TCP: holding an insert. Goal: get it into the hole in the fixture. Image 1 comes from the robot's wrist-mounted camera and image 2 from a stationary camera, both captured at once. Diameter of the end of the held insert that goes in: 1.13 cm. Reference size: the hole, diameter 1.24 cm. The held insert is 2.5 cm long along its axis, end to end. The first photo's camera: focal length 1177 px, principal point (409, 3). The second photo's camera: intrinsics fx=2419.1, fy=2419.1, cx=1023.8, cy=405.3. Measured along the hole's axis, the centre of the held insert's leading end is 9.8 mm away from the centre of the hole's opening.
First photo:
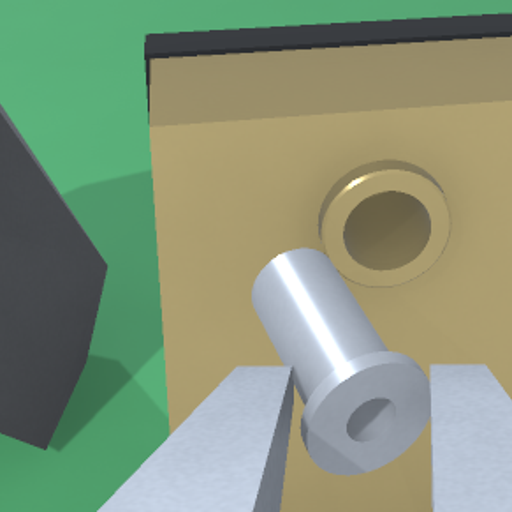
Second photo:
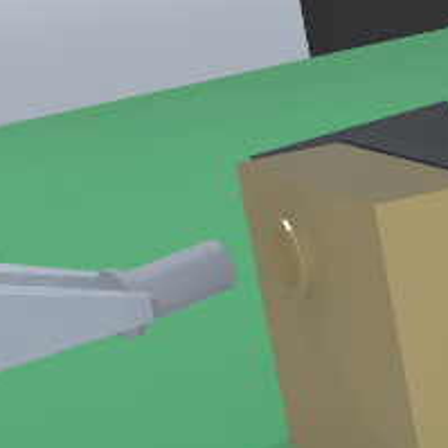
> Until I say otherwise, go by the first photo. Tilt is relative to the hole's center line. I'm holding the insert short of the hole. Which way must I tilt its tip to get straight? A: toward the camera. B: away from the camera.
B

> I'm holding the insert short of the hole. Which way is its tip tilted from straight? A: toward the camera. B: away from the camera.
A

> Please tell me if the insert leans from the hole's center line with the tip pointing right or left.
Left

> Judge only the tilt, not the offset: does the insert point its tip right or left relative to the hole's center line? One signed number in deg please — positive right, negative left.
-12

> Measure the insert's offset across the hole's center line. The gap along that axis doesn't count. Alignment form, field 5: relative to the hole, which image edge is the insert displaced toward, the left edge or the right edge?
Left edge

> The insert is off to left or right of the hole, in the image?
Left

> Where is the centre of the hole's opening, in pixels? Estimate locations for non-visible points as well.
(387, 231)

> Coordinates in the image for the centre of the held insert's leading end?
(293, 286)

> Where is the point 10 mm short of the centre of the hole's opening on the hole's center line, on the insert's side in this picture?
(401, 270)

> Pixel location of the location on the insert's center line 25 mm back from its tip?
(370, 418)

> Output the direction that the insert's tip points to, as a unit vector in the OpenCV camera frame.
[-0.42, -0.39, 0.82]

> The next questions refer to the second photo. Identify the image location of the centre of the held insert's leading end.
(219, 264)

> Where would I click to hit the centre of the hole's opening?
(286, 259)

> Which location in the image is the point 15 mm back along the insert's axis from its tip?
(159, 288)

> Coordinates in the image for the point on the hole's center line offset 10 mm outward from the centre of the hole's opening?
(240, 269)

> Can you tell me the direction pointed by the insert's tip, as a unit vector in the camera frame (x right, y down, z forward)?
[0.62, -0.38, 0.69]

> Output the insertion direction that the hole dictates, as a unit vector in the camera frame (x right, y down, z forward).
[0.79, -0.25, 0.55]

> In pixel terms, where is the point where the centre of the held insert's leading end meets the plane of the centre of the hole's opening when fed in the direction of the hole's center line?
(263, 254)

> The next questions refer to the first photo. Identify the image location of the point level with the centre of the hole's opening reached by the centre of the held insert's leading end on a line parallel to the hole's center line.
(286, 246)
